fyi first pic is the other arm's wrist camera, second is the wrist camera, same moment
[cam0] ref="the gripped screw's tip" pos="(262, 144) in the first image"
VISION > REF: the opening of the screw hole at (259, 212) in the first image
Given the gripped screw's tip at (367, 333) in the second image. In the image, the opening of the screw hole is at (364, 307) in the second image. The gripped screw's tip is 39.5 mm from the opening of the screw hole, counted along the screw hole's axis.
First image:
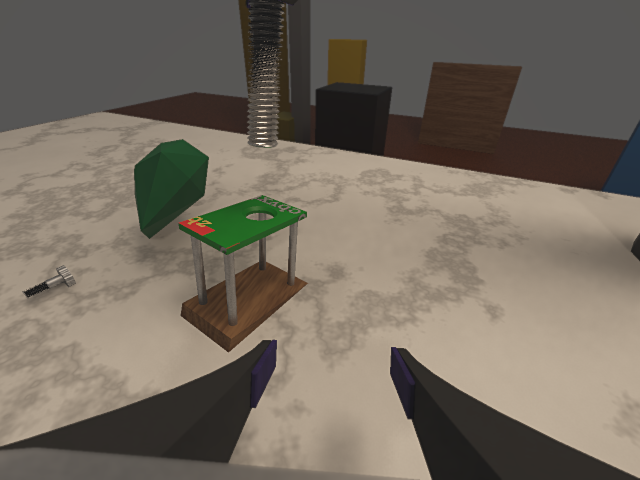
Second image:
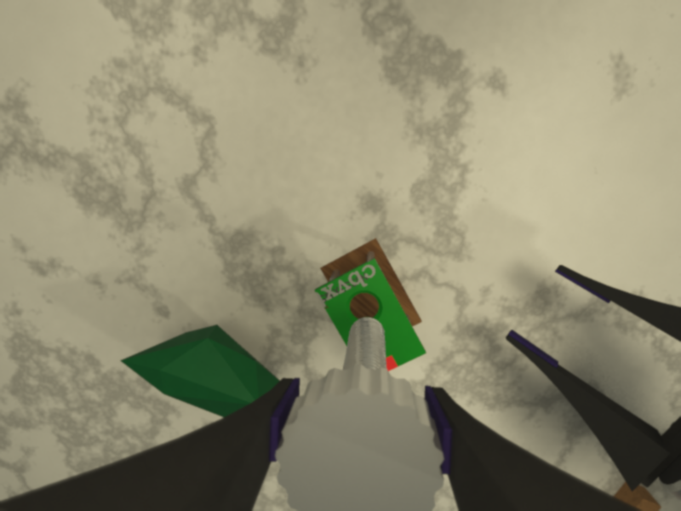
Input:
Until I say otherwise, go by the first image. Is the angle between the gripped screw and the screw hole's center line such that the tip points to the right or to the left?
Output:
Left

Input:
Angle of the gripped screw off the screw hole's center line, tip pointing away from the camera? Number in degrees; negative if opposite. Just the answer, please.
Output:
-1

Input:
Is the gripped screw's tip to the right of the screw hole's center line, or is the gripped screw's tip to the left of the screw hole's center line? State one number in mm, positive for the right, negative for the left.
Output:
1.6

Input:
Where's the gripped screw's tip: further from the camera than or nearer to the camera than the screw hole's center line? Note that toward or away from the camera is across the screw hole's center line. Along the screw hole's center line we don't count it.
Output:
Nearer

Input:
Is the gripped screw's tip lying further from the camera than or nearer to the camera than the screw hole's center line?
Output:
Nearer
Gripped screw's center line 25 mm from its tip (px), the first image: (264, 92)
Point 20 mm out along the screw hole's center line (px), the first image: (259, 179)
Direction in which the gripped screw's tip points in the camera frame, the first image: [-0.11, 0.88, 0.45]
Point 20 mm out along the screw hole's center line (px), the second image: (363, 320)
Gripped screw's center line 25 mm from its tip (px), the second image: (365, 355)
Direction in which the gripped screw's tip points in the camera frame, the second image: [0.08, -0.14, 0.99]
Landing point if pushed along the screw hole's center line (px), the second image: (368, 306)
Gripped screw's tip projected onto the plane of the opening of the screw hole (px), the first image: (262, 214)

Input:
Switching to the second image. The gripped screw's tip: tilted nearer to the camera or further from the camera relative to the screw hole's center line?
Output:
Further

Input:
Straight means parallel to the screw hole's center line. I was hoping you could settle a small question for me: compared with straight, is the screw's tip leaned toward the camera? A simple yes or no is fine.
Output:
No
